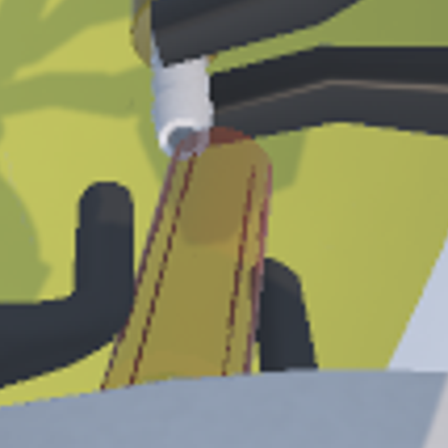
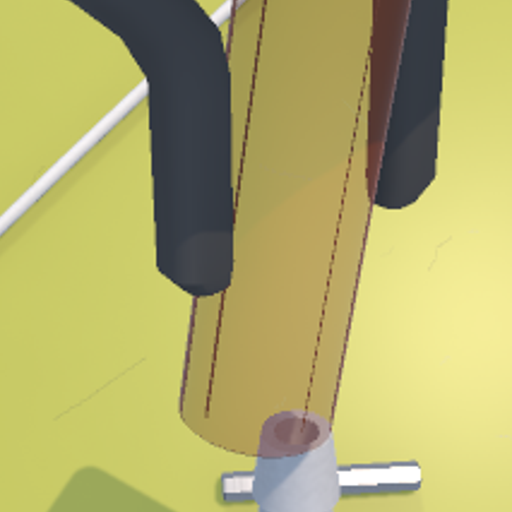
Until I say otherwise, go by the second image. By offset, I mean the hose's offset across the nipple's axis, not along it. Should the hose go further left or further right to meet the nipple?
right
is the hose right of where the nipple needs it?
no
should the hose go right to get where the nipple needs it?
yes
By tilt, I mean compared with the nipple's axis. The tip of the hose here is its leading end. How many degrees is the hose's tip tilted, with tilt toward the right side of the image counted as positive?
-8.2°
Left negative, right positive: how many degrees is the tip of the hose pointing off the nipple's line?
-8.2°
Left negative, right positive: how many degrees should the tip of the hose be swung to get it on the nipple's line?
8.2°
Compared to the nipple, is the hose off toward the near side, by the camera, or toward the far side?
Toward the near side, 3.8 mm.
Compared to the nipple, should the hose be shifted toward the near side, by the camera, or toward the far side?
Toward the far side, 3.8 mm.
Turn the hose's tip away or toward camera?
away
